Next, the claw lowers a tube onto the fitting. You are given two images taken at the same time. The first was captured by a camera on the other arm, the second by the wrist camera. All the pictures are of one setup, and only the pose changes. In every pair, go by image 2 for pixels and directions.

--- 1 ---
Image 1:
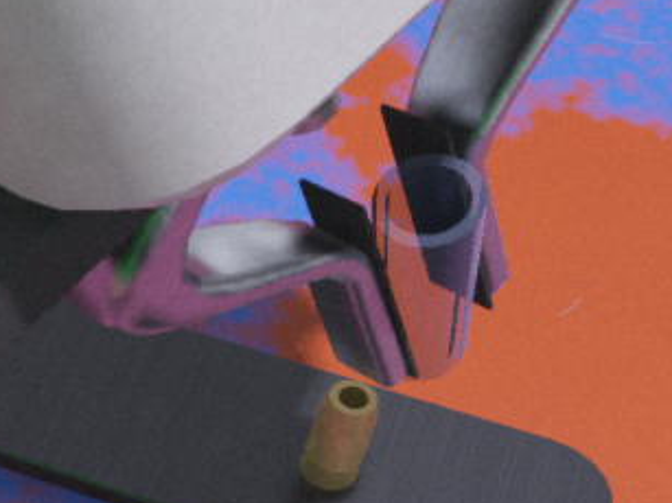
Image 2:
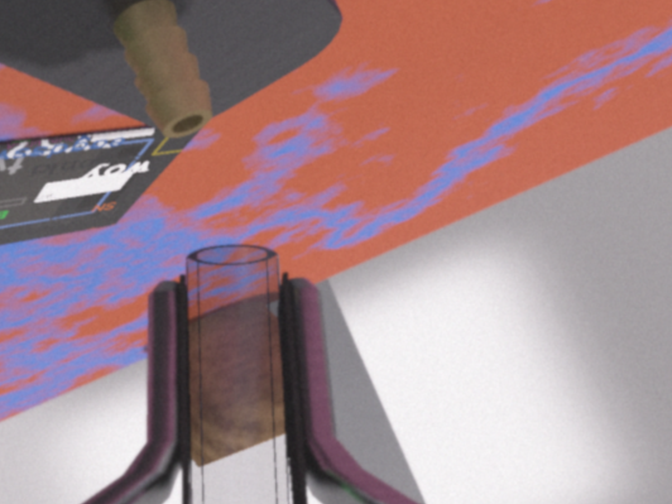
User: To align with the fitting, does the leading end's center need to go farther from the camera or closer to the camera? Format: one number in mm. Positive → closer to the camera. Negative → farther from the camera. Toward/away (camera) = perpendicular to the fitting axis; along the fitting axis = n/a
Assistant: 5
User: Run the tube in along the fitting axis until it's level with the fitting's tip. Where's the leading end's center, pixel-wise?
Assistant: (186, 144)
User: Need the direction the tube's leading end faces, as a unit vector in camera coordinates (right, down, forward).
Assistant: [-0.02, -0.97, 0.22]

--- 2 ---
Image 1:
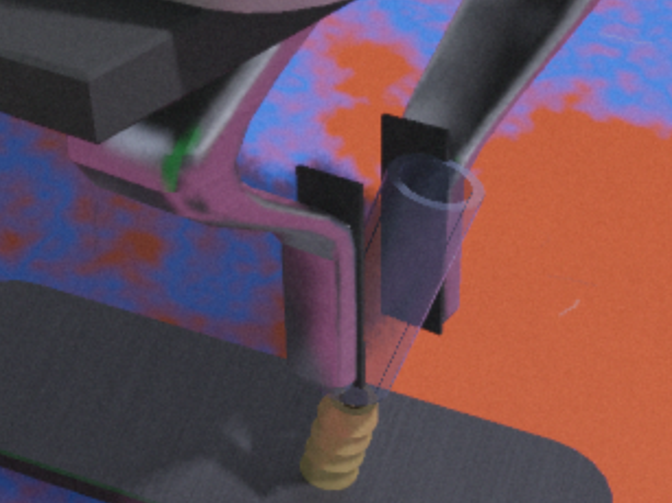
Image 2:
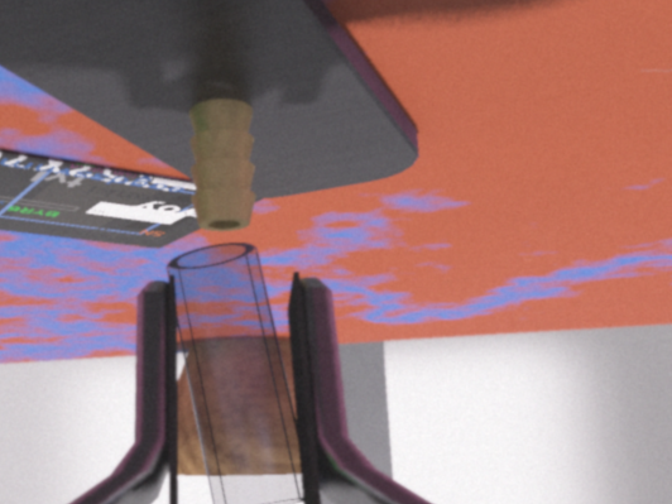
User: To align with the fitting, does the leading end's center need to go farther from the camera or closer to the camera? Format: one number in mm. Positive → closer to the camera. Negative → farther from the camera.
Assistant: -1
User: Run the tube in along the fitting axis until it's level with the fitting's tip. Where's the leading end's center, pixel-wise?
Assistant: (210, 222)
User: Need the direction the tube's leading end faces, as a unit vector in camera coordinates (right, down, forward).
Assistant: [-0.19, -0.95, 0.23]

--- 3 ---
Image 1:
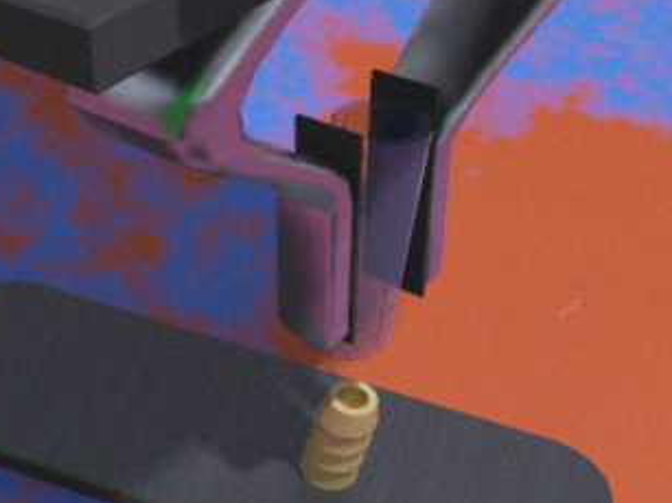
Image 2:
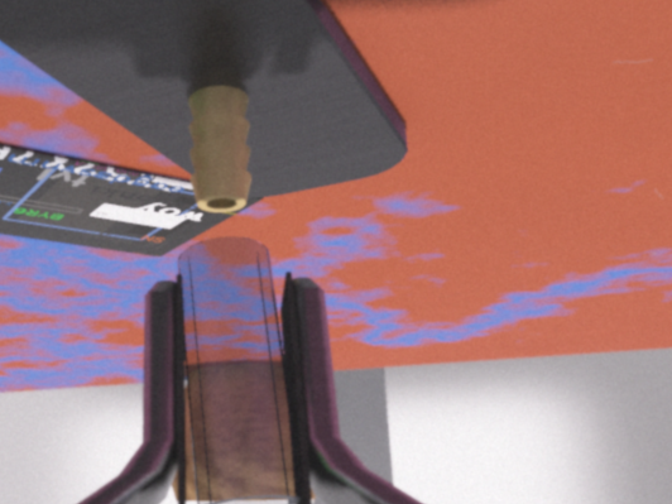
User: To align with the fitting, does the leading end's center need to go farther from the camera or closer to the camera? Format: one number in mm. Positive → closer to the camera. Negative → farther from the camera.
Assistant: -4
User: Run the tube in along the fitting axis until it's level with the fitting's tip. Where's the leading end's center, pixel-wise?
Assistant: (221, 192)
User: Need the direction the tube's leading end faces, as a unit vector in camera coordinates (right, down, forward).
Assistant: [-0.08, -0.90, 0.43]
